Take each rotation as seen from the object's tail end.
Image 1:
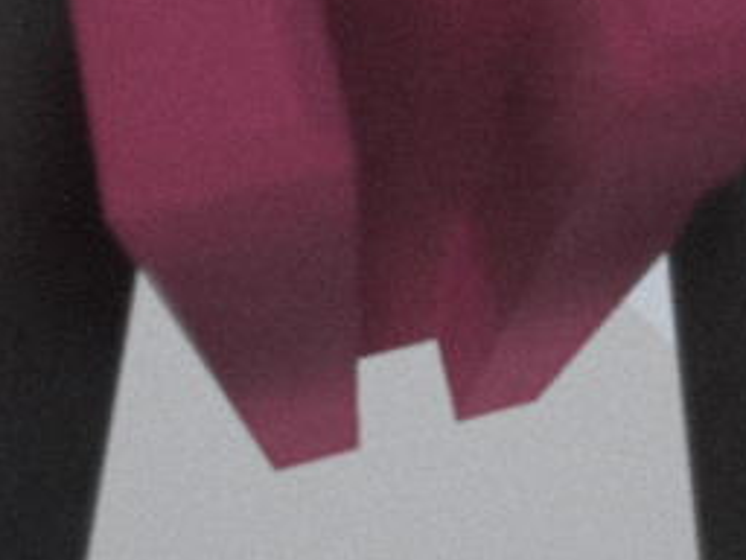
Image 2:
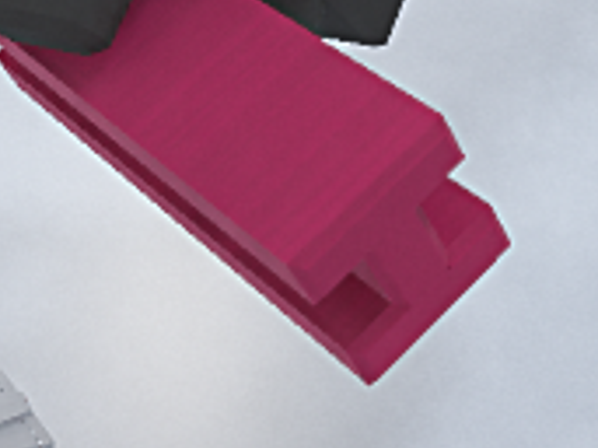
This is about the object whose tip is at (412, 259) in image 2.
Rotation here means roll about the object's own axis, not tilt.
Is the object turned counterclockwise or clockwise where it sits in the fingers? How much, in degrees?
14° counterclockwise
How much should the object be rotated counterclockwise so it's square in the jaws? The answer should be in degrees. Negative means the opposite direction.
-14
